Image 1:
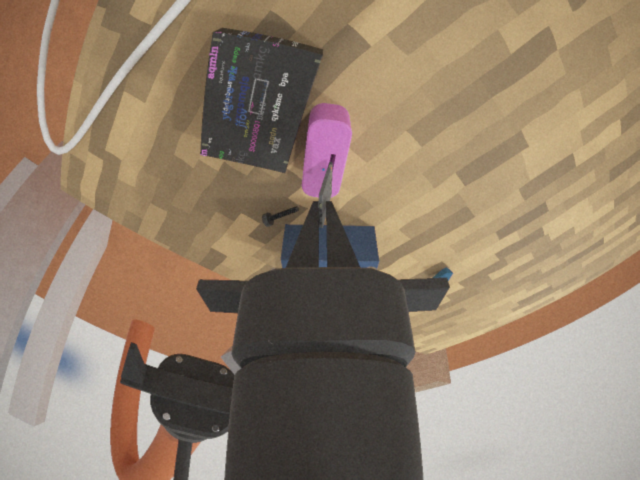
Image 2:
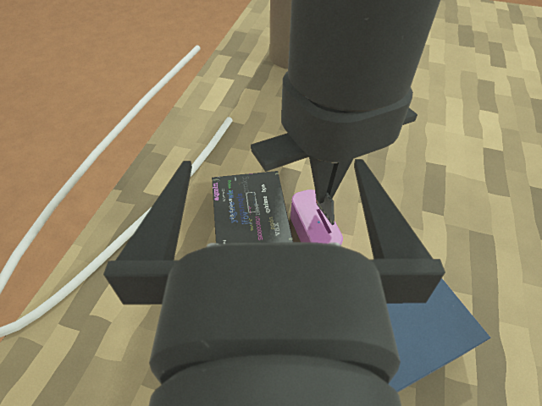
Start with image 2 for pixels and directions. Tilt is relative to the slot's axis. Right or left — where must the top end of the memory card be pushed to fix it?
It must be pushed to the right.
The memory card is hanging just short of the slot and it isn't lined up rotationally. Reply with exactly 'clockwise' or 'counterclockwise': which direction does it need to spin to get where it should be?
clockwise
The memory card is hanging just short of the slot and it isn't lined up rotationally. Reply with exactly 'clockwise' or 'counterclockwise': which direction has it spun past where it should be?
counterclockwise
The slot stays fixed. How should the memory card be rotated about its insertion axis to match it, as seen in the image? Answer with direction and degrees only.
clockwise 8 degrees
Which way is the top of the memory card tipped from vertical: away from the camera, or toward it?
toward
